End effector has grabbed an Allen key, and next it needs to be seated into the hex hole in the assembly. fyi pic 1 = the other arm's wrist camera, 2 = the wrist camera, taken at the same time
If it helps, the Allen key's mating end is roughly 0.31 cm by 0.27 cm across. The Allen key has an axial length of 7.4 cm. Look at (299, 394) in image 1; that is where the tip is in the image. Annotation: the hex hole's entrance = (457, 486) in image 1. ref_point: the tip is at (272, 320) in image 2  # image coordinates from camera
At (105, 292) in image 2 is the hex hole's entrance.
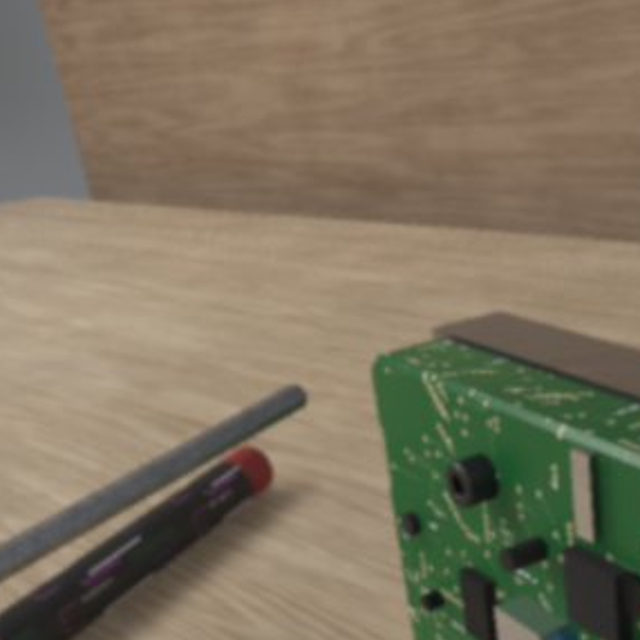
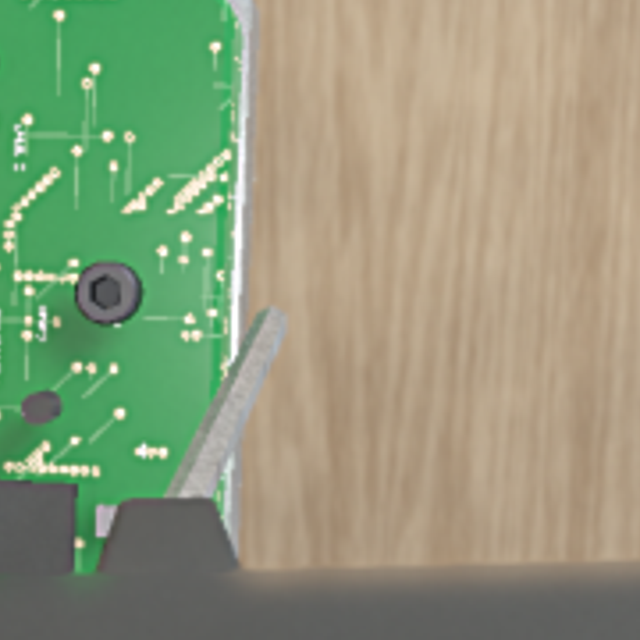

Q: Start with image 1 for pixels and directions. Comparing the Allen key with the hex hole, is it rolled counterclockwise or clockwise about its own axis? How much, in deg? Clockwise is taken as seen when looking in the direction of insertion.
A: Unclear from this view: probably between 13° clockwise and 15° counterclockwise. A closer look or another angle would help.
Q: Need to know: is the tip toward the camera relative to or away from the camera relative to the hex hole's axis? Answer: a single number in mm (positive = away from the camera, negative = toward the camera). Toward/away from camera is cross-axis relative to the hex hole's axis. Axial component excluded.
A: -8.5
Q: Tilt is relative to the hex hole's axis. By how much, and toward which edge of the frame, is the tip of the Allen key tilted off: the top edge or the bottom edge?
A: 12° toward the top edge
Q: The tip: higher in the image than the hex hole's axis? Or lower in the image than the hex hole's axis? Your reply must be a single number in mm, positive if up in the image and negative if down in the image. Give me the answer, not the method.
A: 16.5
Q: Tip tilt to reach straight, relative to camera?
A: 17° toward the camera.
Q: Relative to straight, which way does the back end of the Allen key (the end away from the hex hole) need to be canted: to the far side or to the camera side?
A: Far side
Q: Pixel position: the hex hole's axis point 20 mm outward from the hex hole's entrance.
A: (322, 532)
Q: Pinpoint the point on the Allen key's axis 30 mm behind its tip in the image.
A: (84, 515)
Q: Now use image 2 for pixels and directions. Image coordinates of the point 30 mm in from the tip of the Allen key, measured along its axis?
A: (202, 466)
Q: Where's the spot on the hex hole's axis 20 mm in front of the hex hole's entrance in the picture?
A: (68, 293)
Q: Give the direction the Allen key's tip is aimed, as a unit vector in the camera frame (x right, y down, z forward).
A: [0.25, -0.40, 0.88]
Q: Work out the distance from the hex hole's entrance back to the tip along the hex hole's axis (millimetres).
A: 20.2 mm
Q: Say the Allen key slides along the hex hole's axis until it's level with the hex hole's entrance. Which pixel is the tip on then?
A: (285, 317)
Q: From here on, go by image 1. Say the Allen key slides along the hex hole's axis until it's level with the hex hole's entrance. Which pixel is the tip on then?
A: (447, 354)
